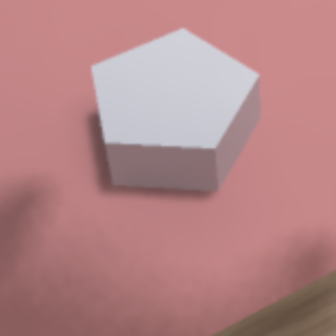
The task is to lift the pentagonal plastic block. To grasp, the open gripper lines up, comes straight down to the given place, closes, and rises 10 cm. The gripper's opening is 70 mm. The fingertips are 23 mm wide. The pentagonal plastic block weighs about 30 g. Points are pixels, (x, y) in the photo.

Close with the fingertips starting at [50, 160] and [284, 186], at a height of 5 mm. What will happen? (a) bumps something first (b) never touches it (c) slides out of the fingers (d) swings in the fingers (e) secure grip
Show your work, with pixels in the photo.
Way in: clear.
The fingers overlap it by 14 mm from their tips.
Width at the pads: 39 mm
Once gripped, the pads press on it about 20° from head-on.
Weight: about 30 g
Center of mass: [173, 112], 18 mm horizontally from the middle of where it's gripped
The pads can hold that.
Answer: e
